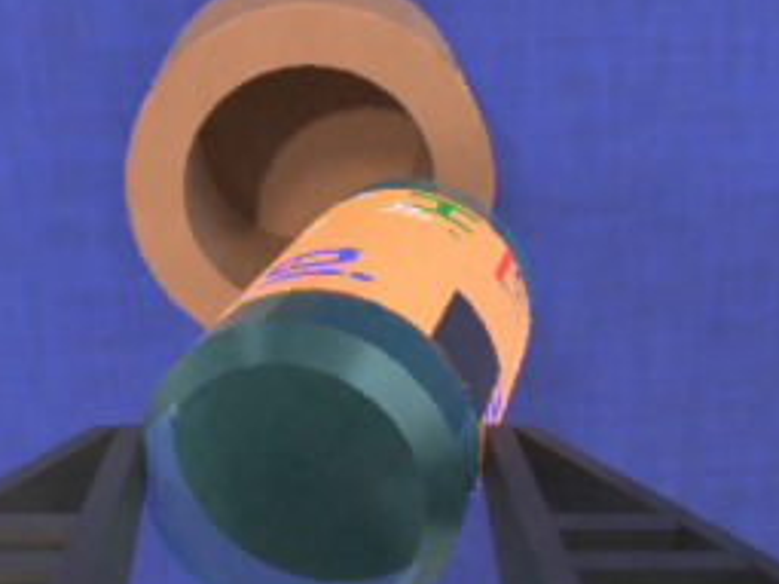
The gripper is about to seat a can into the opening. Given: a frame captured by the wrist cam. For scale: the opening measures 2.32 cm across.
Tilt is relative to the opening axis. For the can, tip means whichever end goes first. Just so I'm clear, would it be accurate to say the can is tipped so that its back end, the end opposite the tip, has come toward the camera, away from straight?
Yes
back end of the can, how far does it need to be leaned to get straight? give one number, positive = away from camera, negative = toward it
+4°
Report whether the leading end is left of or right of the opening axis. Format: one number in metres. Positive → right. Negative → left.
0.0087
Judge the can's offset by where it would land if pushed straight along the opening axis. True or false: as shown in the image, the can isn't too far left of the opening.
True
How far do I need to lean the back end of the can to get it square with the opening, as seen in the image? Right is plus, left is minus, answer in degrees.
14°
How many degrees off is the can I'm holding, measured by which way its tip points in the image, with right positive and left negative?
14°
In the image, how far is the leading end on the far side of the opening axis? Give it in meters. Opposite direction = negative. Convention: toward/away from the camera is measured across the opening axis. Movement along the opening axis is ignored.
0.0084
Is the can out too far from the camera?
Yes
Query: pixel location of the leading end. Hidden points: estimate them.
(416,291)
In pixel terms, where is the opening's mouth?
(309,192)
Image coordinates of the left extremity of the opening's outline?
(184,205)
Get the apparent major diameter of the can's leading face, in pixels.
195 px
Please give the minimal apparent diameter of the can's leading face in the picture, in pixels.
182 px
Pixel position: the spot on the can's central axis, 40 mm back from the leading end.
(299,476)
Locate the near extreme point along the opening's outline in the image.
(295,65)
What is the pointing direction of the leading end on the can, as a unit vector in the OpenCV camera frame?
[0.25, -0.35, 0.90]
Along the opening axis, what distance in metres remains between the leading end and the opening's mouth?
0.0061 m
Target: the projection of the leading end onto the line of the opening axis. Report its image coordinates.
(309,211)
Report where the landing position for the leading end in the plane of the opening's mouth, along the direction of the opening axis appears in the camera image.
(412,268)
